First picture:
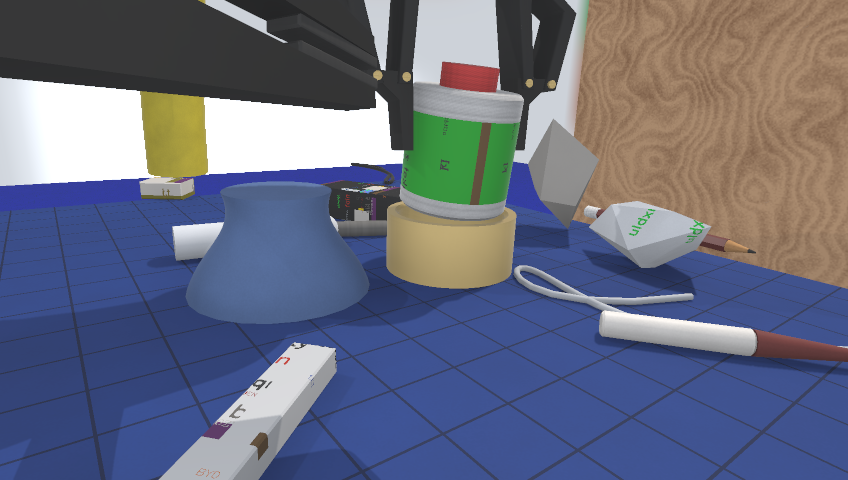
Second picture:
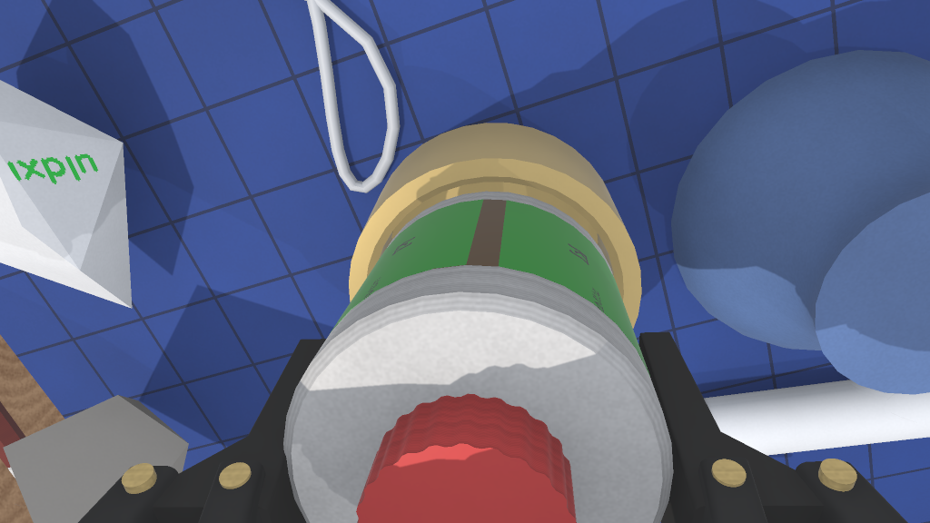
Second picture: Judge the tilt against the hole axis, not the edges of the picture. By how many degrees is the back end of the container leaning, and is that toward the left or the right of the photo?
2.6°, toward the left.
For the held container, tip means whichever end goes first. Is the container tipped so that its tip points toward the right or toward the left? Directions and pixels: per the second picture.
Its tip points toward the right.
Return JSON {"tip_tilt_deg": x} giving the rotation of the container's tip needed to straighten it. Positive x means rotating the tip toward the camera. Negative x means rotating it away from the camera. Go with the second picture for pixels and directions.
{"tip_tilt_deg": 6.4}
